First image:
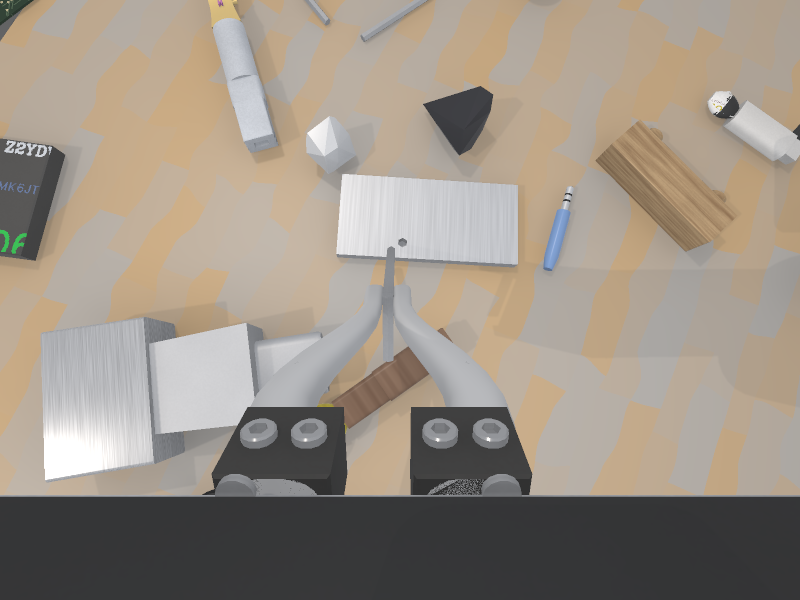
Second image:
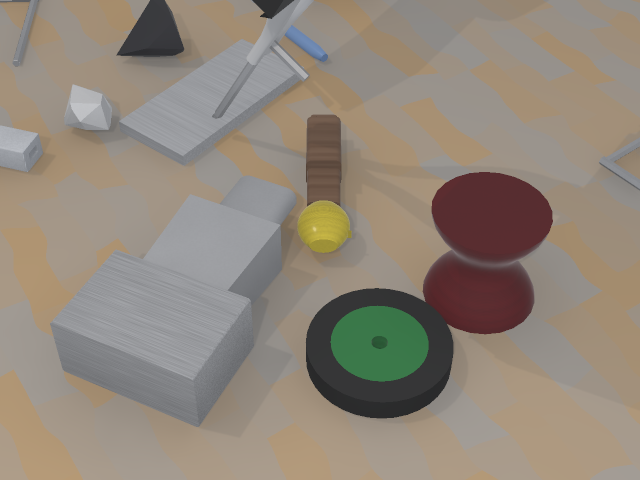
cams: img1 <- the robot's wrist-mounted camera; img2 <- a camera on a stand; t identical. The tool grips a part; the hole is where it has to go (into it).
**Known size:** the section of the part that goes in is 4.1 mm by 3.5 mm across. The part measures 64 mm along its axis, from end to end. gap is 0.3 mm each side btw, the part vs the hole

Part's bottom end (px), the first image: [391, 250]
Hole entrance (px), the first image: [402, 242]
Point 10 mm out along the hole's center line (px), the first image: [403, 236]
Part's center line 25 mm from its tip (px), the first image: [390, 266]
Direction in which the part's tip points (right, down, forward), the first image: [0.00, -0.37, 0.93]
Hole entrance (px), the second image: [216, 115]
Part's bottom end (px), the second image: [218, 114]
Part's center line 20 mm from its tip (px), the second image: [233, 92]
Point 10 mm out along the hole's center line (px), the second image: [215, 98]
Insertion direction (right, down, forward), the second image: [0.00, 0.71, 0.70]
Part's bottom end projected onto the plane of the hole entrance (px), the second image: [219, 126]
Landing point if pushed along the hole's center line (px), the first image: [390, 254]

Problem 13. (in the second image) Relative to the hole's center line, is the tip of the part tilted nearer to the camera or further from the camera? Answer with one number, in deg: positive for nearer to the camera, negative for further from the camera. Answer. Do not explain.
-24

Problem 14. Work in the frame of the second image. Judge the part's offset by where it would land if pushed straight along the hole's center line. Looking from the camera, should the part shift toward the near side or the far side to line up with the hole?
Far side

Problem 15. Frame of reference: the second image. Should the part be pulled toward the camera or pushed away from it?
pushed

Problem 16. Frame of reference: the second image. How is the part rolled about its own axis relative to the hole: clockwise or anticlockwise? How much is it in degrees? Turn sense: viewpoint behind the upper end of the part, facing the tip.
Can't tell exactly from this view: probably between 18 deg clockwise and 10 deg anticlockwise. I'd look again from closer, or from another side.

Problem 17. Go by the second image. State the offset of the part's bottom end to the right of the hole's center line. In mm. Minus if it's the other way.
+0.7

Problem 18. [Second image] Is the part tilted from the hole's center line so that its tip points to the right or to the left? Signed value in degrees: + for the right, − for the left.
-21

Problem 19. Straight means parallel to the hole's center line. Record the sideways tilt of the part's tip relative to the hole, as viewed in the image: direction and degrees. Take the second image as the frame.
Left, 21°

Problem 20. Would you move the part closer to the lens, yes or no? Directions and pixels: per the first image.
No

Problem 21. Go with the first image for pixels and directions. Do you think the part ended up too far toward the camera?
Yes

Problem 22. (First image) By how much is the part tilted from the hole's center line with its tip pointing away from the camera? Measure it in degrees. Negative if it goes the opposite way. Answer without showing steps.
+31

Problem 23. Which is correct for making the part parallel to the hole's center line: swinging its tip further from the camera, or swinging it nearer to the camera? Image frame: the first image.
Nearer
